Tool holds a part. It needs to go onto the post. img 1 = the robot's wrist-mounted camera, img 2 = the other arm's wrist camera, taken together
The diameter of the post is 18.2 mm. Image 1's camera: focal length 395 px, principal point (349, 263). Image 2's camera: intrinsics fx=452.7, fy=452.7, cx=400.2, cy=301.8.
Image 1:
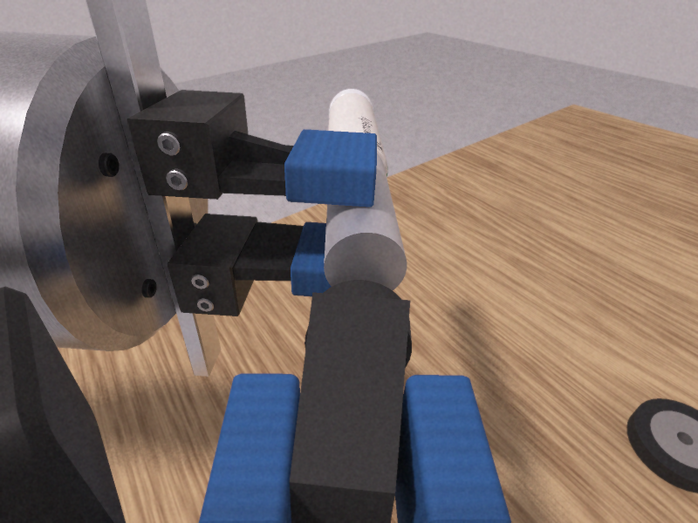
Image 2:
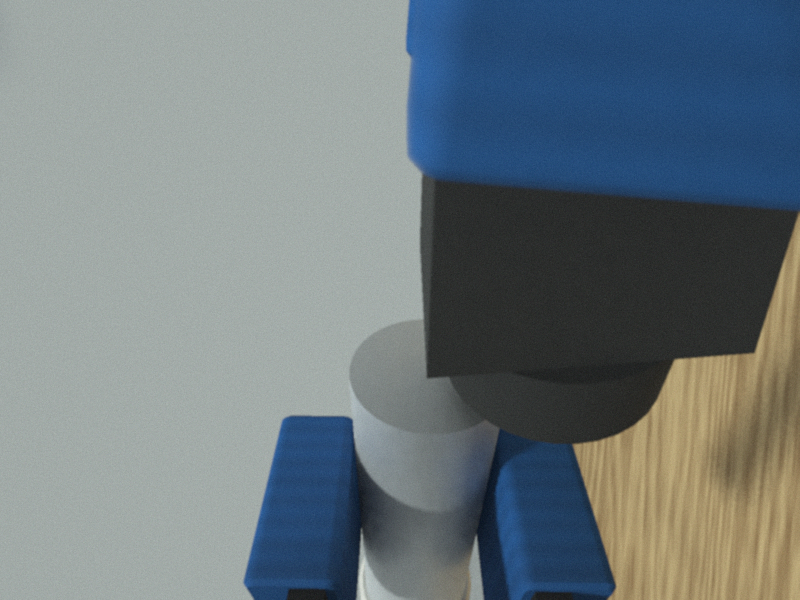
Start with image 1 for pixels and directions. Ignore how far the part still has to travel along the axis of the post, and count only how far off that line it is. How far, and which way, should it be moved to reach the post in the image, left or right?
2.0 mm right
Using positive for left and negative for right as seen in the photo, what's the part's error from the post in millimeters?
+2.0 mm
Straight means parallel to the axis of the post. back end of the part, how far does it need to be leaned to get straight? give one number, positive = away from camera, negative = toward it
+8°
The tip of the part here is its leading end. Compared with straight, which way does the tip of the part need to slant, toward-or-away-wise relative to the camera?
Toward the camera
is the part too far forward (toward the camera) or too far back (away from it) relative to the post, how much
too far back, 12.6 mm
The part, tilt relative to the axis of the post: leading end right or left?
Right
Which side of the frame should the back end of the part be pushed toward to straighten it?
Right
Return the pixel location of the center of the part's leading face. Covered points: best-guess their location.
(360, 321)
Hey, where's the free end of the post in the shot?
(365, 268)
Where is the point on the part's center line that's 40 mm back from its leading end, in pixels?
(343, 488)
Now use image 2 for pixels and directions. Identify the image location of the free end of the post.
(428, 368)
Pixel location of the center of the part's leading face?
(546, 351)
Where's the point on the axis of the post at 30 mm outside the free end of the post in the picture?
(446, 85)
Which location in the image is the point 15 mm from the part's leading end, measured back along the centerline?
(562, 239)
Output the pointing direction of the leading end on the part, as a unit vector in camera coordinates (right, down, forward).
[0.13, 0.73, 0.67]
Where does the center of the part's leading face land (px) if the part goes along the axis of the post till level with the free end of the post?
(540, 373)
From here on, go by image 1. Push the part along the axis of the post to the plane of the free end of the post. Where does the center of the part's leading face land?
(359, 311)
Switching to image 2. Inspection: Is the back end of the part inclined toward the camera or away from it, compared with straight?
The back end is inclined 8° toward the camera.
